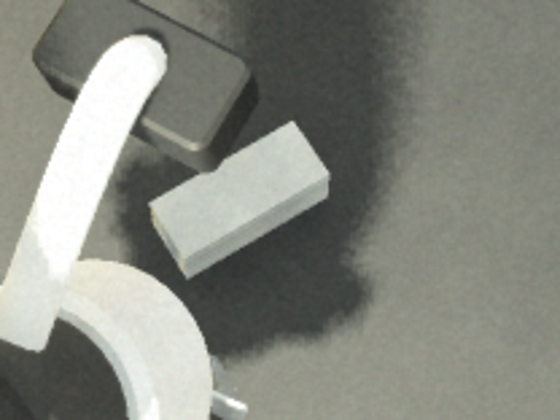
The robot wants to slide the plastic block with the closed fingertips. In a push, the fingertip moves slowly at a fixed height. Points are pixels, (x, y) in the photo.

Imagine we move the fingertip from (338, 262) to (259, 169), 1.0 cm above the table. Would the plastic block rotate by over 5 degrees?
Yes
